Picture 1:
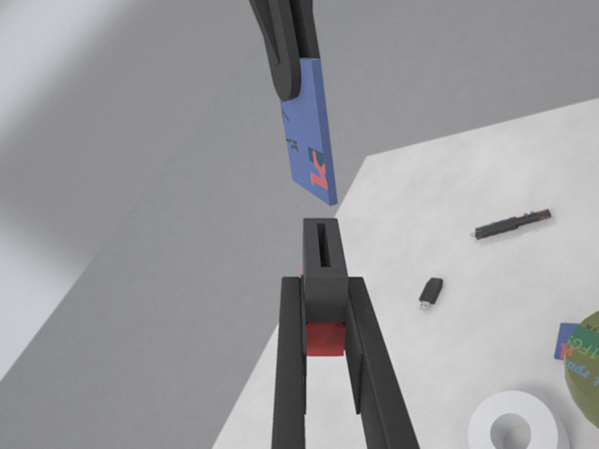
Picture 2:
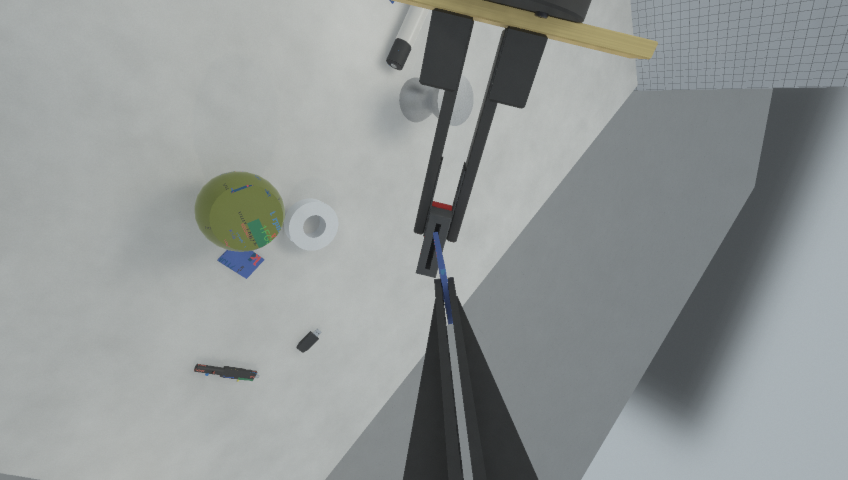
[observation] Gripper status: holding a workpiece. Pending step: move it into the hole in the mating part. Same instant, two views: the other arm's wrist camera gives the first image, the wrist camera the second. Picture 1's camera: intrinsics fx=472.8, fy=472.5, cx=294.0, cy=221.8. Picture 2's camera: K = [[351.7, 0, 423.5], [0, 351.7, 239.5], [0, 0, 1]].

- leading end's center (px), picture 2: [438, 256]
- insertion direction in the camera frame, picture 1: [0.00, 0.90, 0.44]
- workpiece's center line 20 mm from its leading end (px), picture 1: [302, 111]
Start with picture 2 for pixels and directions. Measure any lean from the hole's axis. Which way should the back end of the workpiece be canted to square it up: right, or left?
It should be canted left.
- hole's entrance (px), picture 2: [432, 247]
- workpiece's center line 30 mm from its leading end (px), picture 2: [446, 294]
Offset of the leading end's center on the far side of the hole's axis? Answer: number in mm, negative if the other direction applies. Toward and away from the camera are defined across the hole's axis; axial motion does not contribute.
-2
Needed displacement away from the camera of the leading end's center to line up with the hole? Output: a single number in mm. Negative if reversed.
2
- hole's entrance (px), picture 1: [323, 243]
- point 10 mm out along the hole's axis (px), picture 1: [324, 210]
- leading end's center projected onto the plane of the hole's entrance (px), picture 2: [440, 243]
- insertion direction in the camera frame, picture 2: [0.08, -0.34, 0.94]
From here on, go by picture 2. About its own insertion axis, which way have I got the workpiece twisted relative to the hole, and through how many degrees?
Counterclockwise, through 21 degrees.
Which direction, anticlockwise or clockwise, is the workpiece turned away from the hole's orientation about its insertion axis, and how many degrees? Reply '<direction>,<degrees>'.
anticlockwise,21
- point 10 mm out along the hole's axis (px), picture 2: [431, 254]
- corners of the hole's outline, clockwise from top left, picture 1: [316, 223], [325, 223], [331, 267], [320, 267]
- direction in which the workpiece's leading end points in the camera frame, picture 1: [0.15, 0.91, 0.39]
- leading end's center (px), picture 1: [313, 191]
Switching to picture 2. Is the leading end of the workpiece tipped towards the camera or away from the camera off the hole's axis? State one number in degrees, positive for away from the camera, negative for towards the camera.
-4
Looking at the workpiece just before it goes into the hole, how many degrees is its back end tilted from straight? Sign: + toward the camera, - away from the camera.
-4°
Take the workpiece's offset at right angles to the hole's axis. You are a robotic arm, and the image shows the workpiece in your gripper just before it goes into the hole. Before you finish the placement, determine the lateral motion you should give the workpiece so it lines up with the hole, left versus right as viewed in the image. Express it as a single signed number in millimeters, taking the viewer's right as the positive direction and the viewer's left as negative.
-3 mm
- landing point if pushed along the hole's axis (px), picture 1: [312, 248]
